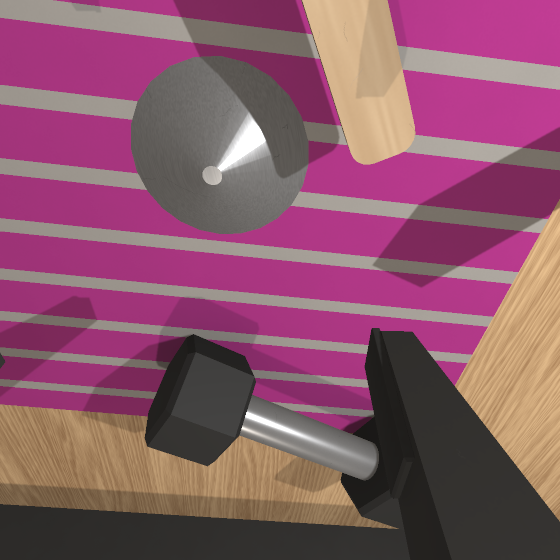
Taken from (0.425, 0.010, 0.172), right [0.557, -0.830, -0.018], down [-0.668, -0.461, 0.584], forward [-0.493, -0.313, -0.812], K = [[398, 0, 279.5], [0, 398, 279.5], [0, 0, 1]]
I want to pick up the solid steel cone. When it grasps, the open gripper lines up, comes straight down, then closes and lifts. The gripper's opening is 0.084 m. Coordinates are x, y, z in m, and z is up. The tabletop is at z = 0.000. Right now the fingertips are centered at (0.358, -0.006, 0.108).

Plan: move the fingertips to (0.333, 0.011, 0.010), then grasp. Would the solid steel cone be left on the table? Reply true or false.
true

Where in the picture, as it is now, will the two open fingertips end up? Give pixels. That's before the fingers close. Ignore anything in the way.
(76, 202) and (264, 204)

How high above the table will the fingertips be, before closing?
0.010 m

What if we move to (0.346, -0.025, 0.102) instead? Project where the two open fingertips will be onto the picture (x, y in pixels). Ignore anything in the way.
(74, 379) and (385, 384)

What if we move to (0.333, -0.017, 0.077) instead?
(71, 332) and (324, 335)

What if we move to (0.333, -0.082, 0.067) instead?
(243, 383) and (454, 386)

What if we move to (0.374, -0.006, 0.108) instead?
(11, 297) and (418, 302)

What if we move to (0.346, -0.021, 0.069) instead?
(107, 299) and (358, 302)

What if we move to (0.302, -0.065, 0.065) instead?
(173, 404) and (368, 407)
